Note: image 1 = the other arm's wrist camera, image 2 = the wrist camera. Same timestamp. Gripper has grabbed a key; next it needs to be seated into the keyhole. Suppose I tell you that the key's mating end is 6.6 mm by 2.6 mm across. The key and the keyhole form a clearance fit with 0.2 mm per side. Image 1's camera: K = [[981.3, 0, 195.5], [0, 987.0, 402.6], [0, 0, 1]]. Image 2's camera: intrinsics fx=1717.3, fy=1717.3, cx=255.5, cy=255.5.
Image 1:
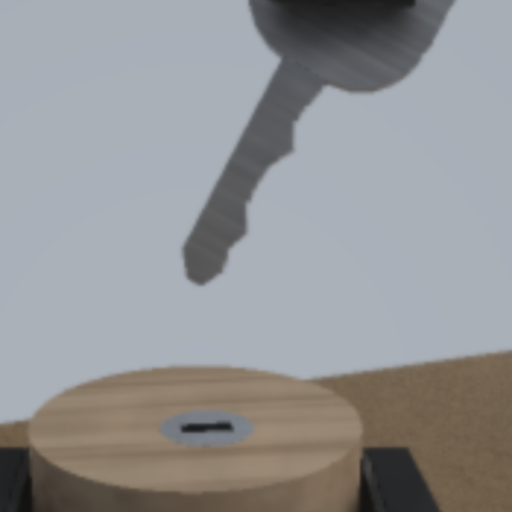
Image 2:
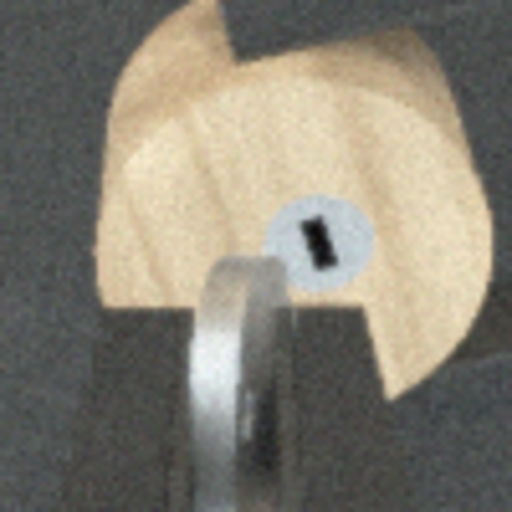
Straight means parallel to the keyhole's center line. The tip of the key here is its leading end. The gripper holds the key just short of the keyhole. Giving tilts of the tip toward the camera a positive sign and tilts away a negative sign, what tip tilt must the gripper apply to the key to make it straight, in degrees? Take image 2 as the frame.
+28.4°

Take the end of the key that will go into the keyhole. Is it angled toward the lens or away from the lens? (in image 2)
Away from the lens

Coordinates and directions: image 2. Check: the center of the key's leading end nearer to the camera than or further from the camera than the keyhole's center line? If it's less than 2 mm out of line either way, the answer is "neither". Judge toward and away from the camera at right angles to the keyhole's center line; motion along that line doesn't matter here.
neither

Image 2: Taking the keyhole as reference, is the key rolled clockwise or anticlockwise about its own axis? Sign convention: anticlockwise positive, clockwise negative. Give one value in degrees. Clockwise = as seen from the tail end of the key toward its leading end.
-17.7

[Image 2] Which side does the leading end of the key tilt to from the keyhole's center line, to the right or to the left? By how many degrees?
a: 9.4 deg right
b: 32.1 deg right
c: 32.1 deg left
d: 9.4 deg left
a

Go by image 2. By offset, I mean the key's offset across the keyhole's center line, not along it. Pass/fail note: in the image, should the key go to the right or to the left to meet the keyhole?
To the right

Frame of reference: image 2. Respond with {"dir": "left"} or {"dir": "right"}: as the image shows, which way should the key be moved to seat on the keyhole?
{"dir": "right"}
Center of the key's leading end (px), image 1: (195, 282)
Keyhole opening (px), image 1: (206, 427)
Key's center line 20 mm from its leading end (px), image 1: (270, 140)
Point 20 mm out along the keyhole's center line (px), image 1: (205, 281)
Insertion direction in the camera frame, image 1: [0.01, 0.93, 0.36]
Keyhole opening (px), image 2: (319, 243)
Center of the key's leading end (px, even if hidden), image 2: (321, 349)
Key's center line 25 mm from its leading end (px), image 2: (278, 377)
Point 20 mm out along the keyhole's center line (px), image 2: (331, 337)
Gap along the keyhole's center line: 19.7 mm
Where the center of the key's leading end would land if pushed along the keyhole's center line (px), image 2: (310, 256)
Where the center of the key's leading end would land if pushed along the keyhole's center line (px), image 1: (196, 424)

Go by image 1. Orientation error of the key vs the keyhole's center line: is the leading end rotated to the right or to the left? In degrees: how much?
28.7 deg left

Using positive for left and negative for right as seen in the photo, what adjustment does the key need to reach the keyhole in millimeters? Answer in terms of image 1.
-1.4 mm

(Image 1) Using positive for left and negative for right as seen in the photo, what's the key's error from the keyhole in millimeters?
+1.4 mm

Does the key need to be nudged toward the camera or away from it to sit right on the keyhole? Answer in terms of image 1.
Toward it
